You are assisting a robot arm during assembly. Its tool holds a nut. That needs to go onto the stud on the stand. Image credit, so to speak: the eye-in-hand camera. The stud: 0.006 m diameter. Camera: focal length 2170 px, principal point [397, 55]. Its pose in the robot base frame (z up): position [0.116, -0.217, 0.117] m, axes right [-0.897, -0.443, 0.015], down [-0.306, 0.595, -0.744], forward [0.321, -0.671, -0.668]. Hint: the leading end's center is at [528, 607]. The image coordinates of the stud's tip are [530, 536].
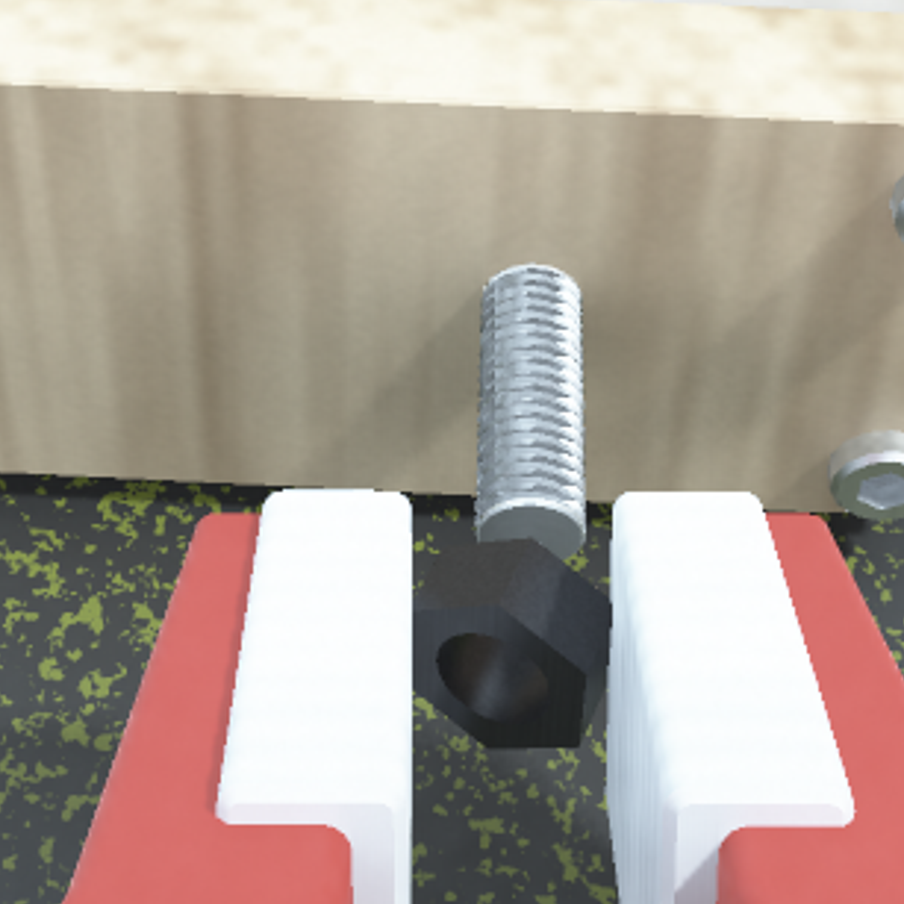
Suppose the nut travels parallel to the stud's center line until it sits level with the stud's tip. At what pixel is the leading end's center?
[529, 559]
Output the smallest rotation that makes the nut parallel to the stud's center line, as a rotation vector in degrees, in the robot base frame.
[-6, -3, 21]
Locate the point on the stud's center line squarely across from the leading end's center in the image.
[530, 584]
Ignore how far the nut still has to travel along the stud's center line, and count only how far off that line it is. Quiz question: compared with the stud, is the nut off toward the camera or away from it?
Away from it
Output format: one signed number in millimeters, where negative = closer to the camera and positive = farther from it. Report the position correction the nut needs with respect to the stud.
-2.1
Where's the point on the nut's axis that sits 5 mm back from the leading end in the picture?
[493, 677]
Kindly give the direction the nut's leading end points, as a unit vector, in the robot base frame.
[0.04, -0.99, -0.12]
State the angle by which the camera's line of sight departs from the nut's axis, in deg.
51°
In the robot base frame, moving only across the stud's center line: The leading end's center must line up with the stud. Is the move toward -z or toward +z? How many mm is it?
+z, 2.1 mm
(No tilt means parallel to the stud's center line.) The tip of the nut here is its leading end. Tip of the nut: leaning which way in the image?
Right
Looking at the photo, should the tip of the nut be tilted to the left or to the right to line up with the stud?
To the left.
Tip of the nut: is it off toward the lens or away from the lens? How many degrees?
Away from the lens, 8°
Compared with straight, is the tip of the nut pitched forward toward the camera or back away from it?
The tip is pitched back away from the camera.
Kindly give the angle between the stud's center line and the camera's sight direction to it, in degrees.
54°
